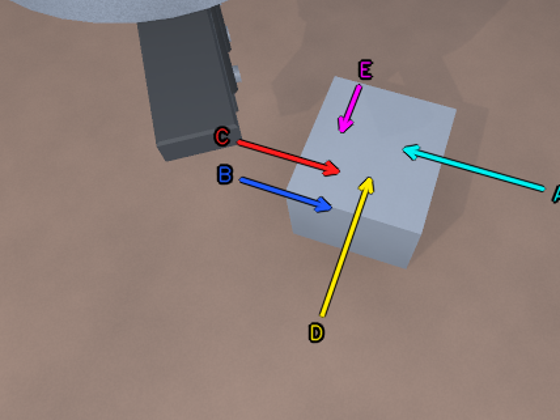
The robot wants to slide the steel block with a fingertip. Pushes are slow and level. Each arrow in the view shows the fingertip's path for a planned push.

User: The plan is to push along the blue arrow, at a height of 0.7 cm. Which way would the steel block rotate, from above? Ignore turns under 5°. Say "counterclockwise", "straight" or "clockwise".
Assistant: counterclockwise
